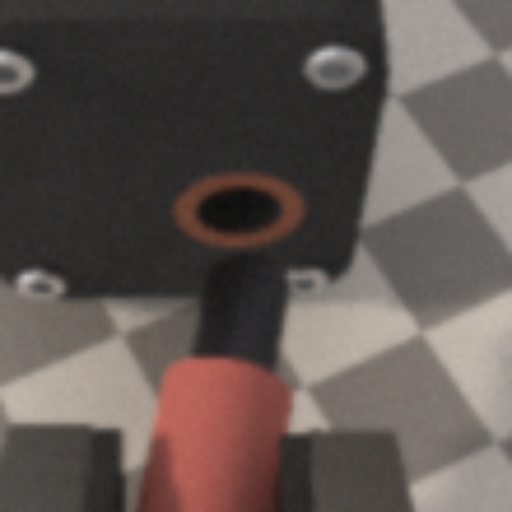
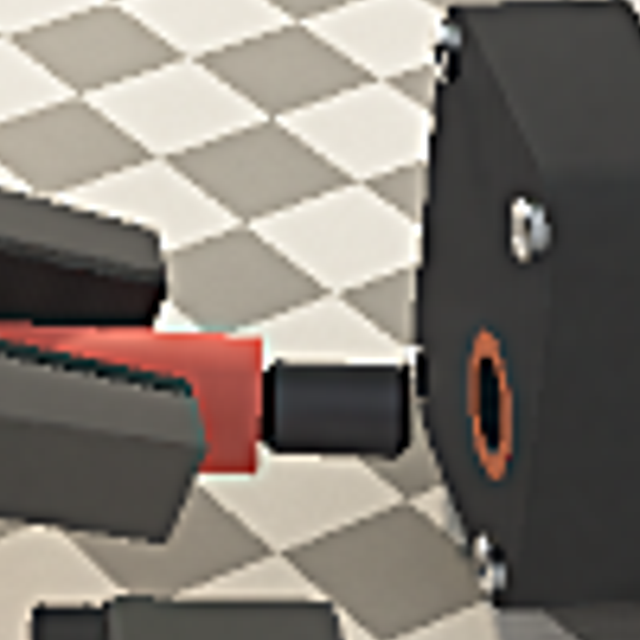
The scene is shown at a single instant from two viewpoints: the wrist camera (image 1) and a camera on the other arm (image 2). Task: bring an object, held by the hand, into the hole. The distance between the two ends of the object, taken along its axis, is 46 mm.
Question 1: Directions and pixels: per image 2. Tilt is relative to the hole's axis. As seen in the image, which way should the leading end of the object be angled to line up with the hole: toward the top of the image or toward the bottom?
top

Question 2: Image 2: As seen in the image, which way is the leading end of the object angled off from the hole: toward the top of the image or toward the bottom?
bottom

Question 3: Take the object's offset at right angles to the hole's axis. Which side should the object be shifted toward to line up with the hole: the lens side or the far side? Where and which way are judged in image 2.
the far side

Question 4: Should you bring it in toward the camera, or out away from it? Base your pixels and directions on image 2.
Out away from it

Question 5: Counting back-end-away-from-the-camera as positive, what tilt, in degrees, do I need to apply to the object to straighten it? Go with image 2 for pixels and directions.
-9 degrees

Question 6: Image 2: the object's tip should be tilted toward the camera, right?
no

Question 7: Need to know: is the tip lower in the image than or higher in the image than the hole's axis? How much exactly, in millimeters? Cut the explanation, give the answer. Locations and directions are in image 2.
0 mm
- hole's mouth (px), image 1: (239, 211)
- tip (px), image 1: (251, 270)
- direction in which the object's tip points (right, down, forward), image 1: [0.17, -0.84, 0.52]
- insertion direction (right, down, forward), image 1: [-0.03, -0.85, 0.53]
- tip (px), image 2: (411, 413)
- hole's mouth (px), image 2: (489, 404)
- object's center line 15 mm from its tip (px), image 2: (248, 405)
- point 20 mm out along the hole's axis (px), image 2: (277, 417)
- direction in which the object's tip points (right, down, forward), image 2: [0.99, 0.04, -0.14]
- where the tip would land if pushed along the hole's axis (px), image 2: (492, 408)
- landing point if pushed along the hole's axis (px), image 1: (248, 209)

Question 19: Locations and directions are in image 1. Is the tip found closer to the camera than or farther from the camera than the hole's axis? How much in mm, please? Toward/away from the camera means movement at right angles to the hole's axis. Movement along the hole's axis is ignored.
0 mm
